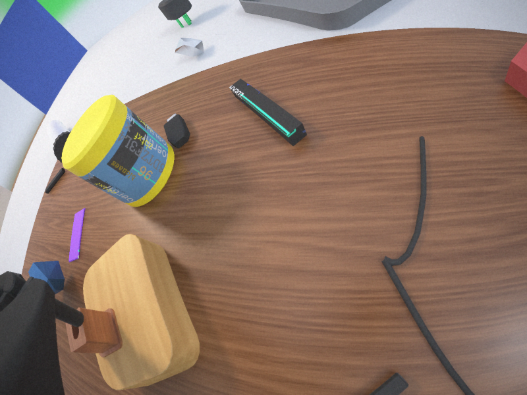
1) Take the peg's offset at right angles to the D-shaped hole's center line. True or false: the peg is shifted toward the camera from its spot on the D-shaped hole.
True
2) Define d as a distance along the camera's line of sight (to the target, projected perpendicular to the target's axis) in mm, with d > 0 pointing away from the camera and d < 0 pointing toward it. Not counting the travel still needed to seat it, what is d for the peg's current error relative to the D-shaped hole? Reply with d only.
-6.0
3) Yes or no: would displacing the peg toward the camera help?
No
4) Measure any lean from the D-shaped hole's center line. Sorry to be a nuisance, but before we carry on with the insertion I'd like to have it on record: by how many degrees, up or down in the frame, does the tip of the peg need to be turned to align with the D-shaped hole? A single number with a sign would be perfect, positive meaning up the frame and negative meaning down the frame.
+10°
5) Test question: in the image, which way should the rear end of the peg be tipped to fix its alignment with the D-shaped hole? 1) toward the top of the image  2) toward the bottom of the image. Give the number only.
2
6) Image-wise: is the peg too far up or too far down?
Too far up
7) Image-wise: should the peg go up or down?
Down
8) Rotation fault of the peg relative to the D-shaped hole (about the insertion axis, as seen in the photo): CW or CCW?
CW
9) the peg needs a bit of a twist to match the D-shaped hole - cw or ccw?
ccw
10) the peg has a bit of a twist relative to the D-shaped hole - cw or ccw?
cw
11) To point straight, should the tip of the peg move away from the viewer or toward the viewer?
toward
